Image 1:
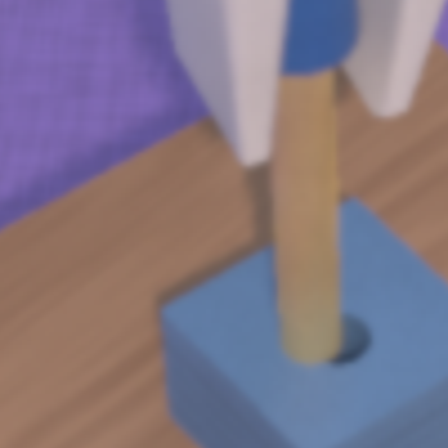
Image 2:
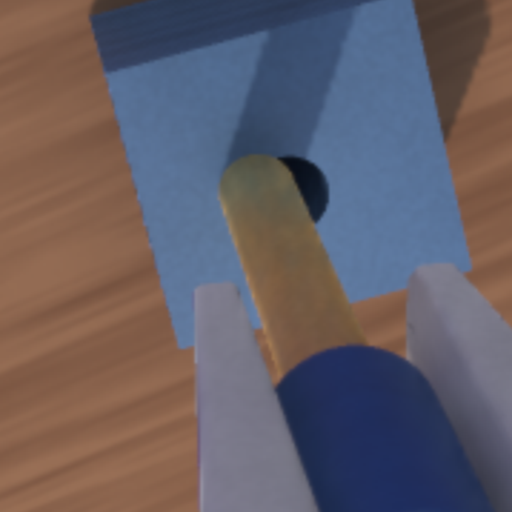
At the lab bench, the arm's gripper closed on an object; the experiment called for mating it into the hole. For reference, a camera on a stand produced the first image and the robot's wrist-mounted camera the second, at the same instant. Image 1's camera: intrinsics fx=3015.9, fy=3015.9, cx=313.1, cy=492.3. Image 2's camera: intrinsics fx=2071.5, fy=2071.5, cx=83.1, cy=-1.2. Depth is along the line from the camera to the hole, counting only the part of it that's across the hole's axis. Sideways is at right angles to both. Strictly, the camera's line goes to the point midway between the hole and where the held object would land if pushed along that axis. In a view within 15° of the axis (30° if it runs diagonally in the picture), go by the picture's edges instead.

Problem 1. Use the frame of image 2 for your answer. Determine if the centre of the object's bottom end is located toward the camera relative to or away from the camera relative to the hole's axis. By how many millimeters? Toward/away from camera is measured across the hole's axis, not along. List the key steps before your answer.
Image 2: tip at (256, 190), hole at (288, 195)
Image 1: tip at (311, 340), hole at (337, 338)
Let g be the gap along the axis, d the offset away from image 2's camera, and s the offset to the right in image 2
s ≈ -2.4 mm
In image 2 it looks -1.7 mm out along the axis: 0.39 g + 0.92 d + 0.01 s = -1.7
In image 1 it looks -0.3 mm out along the axis: 0.64 g - 0.51 d + 0.57 s = -0.3
Solving: g = 0.2 mm, d = -1.9 mm
Final answer: 1.9 mm toward
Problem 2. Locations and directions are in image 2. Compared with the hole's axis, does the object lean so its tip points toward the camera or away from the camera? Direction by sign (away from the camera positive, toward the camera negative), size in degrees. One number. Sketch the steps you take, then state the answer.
Tip at (256, 190)
50 mm back along its center line: (356, 443)
If it were straight, that would be at (372, 447)
The difference has a component of 10.5 px toward the camera
At about 13.3 px/mm, that's 10.5 / 13.3 = 0.8 mm
Its rear end leans asin(0.8 / 50) = 1° that way, so its tip points away from the camera
Final answer: 1
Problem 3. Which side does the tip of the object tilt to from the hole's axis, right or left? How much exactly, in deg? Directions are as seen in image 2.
1° right
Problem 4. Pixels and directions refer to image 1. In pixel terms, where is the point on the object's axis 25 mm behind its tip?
(304, 188)
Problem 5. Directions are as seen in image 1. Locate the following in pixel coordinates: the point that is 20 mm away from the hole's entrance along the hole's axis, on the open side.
(338, 218)
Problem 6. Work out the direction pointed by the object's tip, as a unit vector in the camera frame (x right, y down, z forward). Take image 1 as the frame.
[0.03, 0.60, 0.80]
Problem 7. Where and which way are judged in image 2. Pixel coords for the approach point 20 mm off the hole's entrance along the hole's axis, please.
(330, 281)
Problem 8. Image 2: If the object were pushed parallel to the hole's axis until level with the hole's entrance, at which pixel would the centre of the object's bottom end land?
(256, 189)
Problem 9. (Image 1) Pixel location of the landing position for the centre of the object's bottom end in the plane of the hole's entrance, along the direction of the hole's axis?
(311, 341)
